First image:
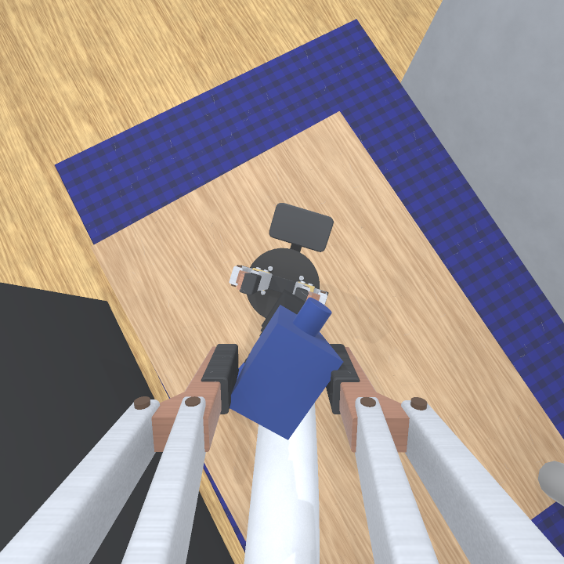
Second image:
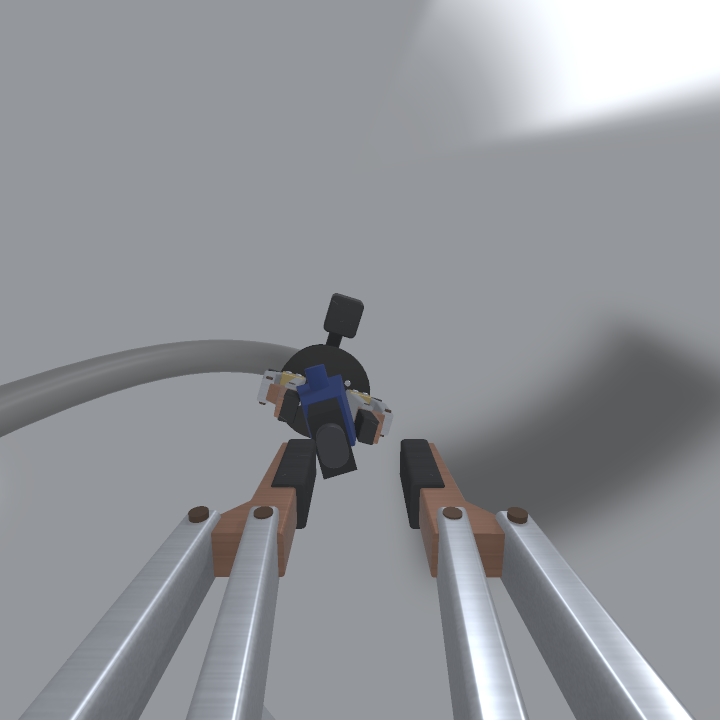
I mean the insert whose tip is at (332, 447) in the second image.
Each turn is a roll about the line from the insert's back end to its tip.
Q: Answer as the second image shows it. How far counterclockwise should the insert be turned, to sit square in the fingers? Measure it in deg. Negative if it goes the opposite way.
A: -31.4
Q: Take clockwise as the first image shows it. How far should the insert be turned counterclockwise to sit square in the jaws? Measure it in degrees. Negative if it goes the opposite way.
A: 31.4
